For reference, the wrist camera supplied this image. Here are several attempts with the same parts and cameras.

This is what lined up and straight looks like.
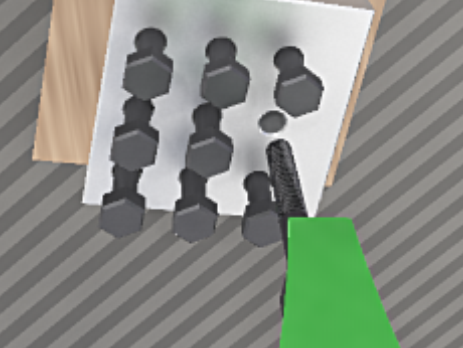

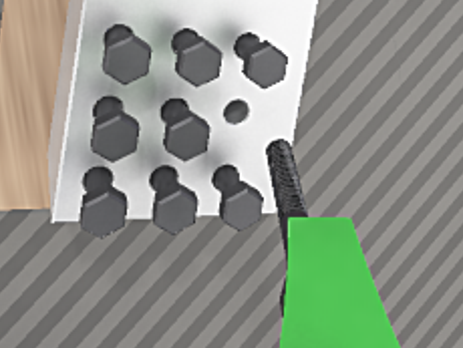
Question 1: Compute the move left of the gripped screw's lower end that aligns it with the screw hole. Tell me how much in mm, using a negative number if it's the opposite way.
+4
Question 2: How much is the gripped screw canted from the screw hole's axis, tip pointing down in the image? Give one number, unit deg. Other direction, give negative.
-10
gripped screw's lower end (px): [278, 149]
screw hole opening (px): [236, 112]
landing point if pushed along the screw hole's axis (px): [249, 111]

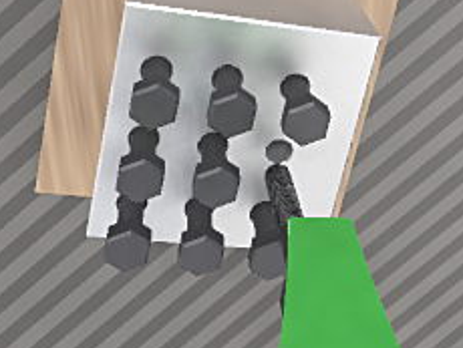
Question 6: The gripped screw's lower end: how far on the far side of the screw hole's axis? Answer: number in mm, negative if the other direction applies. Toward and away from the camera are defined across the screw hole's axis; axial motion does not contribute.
+1
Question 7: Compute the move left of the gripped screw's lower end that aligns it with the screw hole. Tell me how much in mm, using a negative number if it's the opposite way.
-2
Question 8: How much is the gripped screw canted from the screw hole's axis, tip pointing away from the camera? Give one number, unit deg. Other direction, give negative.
+7
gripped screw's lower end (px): [277, 174]
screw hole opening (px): [279, 152]
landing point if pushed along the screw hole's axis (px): [273, 157]

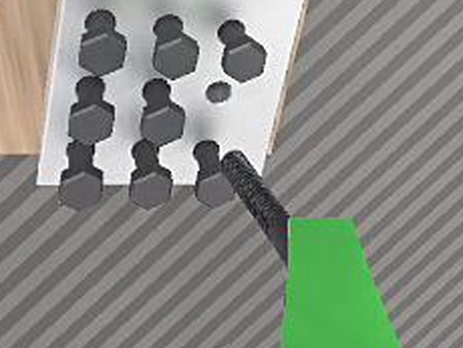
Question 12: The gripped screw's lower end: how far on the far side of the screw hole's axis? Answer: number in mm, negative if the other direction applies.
-1
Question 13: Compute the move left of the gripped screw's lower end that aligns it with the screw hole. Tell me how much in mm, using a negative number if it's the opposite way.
-2
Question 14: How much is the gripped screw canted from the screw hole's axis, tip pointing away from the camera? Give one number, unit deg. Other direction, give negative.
-3
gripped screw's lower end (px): [231, 160]
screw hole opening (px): [218, 93]
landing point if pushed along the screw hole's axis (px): [209, 94]

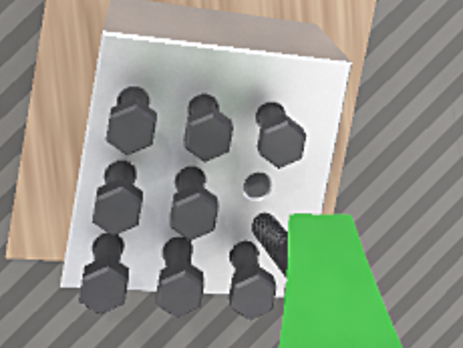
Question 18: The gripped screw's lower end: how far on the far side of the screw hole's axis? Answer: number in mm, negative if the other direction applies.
+6
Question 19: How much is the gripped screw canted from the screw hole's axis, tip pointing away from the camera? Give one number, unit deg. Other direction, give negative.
+15
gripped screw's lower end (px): [263, 225]
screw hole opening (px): [257, 186]
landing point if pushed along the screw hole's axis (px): [259, 209]

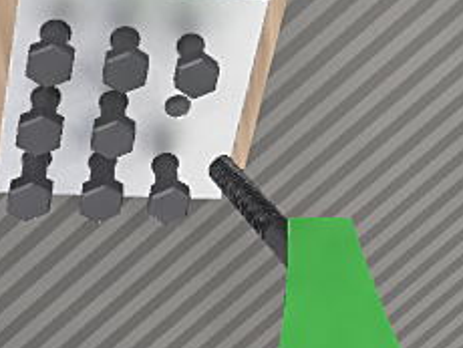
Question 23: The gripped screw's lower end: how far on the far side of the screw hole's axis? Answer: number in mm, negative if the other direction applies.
-1
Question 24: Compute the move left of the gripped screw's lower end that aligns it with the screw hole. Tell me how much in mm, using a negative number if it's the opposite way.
+7
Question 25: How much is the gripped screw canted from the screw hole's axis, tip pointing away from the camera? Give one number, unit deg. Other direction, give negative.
-3
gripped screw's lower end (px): [219, 166]
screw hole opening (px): [177, 107]
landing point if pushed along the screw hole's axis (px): [203, 96]

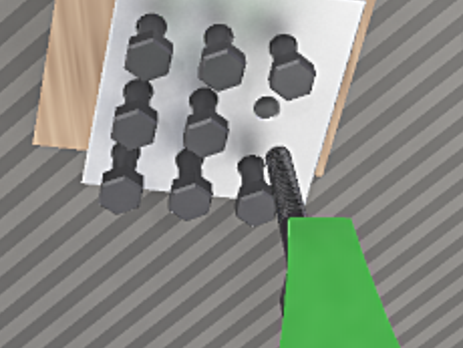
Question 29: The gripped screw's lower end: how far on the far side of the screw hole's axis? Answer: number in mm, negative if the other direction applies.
+1
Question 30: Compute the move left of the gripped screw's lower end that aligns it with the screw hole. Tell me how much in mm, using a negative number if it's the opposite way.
0
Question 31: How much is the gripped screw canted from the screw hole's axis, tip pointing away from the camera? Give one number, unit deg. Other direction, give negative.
+2
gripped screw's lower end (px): [277, 156]
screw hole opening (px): [266, 108]
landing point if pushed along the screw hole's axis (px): [268, 113]

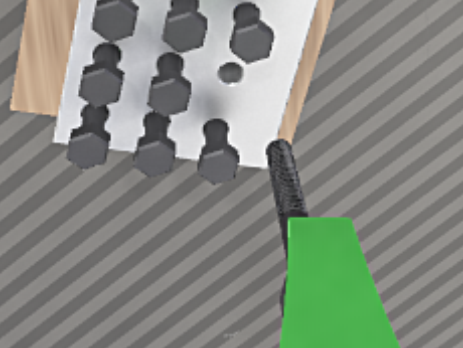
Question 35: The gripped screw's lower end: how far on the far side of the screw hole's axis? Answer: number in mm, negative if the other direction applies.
+4
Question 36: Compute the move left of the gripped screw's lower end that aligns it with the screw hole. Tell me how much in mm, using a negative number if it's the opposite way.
+8
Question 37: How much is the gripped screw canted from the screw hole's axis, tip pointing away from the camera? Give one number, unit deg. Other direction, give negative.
0
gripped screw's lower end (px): [278, 149]
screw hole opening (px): [230, 73]
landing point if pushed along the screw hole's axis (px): [263, 82]
